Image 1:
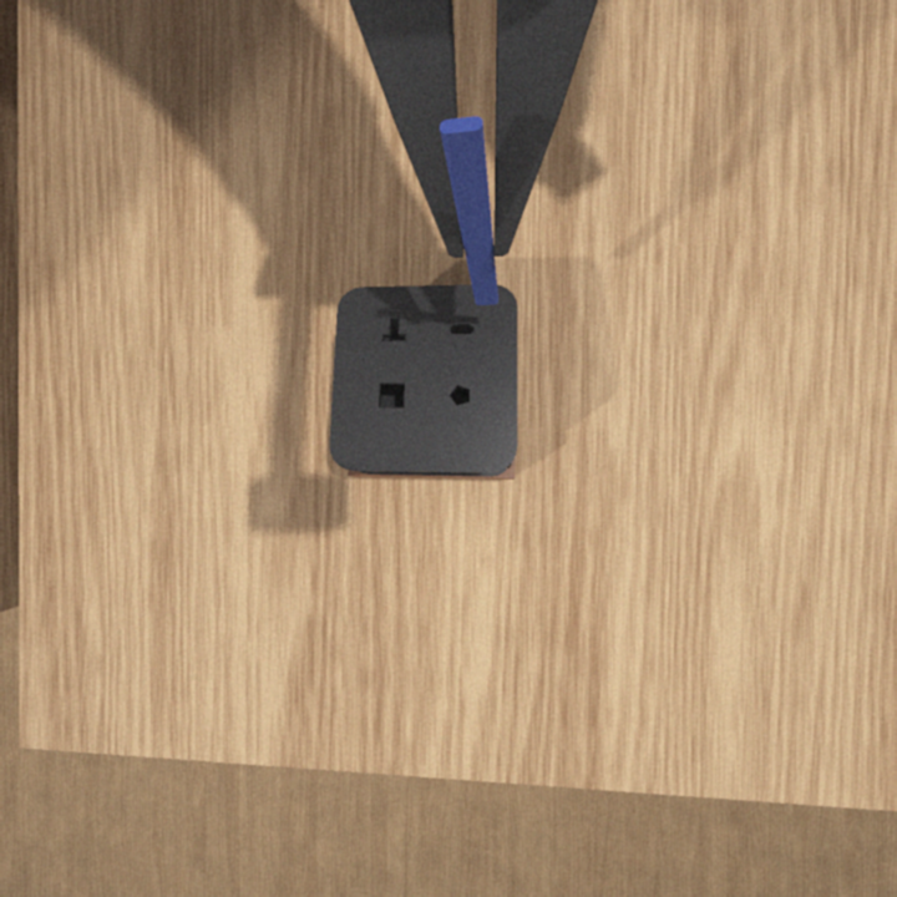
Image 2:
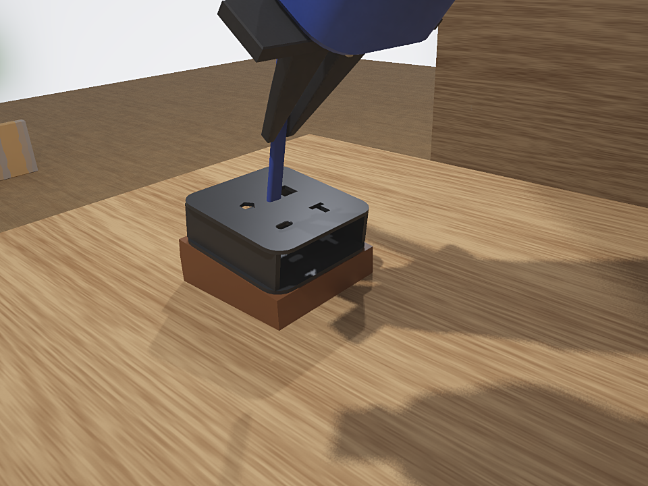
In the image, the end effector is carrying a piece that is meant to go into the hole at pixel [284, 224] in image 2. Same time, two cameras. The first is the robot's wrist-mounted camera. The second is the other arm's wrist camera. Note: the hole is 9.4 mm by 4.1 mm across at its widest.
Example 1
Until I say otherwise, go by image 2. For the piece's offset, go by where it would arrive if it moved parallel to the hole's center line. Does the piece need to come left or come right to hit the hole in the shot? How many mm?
Right, 5 mm
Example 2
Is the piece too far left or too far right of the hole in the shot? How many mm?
Left, 5 mm
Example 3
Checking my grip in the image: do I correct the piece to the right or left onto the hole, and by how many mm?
Right, 5 mm
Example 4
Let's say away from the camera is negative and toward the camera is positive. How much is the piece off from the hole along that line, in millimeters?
+9 mm
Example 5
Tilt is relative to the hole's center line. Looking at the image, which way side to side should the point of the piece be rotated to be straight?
Right
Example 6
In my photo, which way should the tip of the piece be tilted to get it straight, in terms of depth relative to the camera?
Away from the camera
